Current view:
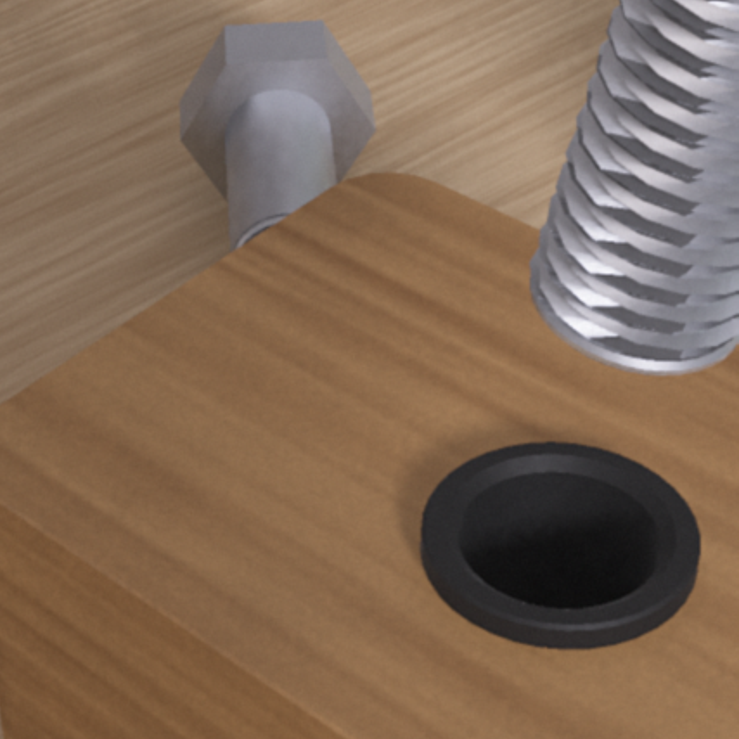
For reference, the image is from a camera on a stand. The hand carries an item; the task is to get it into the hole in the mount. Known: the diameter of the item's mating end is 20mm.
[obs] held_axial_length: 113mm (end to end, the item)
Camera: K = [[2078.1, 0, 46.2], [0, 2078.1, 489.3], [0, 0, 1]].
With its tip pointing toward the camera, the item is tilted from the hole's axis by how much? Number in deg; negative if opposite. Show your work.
If it were straight, the item would be seen about 53° from end-on
It's seen about 52° from end-on
Its back end leans 53 - 52 = 1° toward the camera, so its tip points away from the camera
Answer: -1
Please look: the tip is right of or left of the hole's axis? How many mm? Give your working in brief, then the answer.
Tip at (634, 305), hole at (559, 528)
Gap along the axis ≈ 34.1 mm
Pushed straight in, it lands at (599, 574)
Its miss has a component of 44.8 px right
Scale that way ≈ 10.08 px/mm
Offset = 44.8 / 10.08 = 4.4 mm
Answer: right, 4.4 mm
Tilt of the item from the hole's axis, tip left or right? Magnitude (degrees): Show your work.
Tip at (634, 305)
20 mm back along its center line: (700, 126)
If it were straight, that would be at (658, 115)
The difference has a component of 43.1 px right
At about 12.46 px/mm, that's 43.1 / 12.46 = 3.5 mm
Its back end leans asin(3.5 / 20) = 10° that way, so its tip points left
Answer: left, 10°
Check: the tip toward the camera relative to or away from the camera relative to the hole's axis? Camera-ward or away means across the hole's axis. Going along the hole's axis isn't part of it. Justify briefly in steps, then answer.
Tip at (634, 305), hole at (559, 528)
Gap along the axis ≈ 34.1 mm
Pushed straight in, it lands at (599, 574)
Its miss has a component of 40.9 px toward the camera
Scale that way ≈ 6.75 px/mm
Offset = 40.9 / 6.75 = 6.1 mm
Answer: toward
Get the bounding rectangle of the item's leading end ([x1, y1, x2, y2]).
[534, 241, 734, 375]
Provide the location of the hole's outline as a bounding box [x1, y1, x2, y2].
[458, 462, 662, 599]
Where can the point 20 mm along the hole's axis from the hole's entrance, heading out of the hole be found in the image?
(575, 379)
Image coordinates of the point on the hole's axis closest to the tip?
(588, 262)
